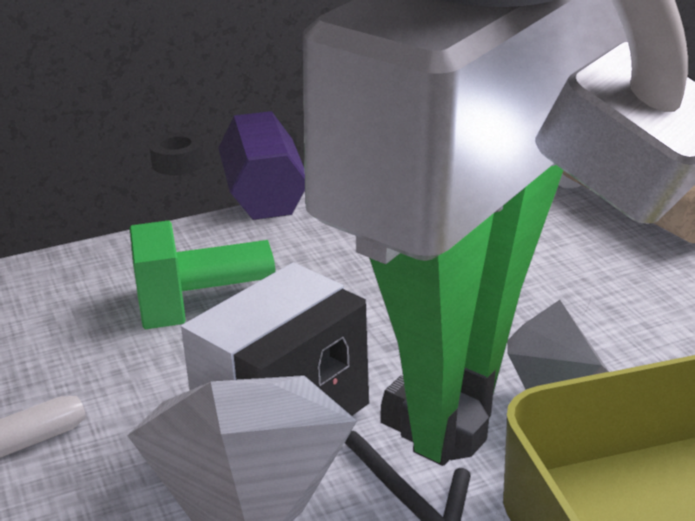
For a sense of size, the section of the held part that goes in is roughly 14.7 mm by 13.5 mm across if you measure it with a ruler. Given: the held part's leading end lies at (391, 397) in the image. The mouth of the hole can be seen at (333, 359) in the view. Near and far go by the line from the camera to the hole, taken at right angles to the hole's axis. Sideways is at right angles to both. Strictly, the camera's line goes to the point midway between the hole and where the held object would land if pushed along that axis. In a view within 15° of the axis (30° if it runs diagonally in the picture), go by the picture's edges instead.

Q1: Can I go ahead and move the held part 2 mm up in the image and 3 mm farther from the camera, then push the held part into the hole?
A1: Not yet. That move goes the wrong way. Swing the held part's tail end 3 degrees down in the image and 7 degrees closer to the camera, pivoting on its tip. Move the held part 2 mm up in the image and 3 mm closer to the camera. Then slide it straight in.
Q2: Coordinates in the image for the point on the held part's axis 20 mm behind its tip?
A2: (439, 419)
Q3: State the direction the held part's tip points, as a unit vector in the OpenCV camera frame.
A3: [-0.81, -0.32, 0.49]
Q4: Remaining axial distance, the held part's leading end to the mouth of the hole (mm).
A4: 28 mm
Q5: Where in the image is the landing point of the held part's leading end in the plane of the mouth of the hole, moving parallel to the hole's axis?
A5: (335, 367)
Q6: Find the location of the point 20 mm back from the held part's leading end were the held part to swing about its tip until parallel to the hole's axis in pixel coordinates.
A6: (435, 420)
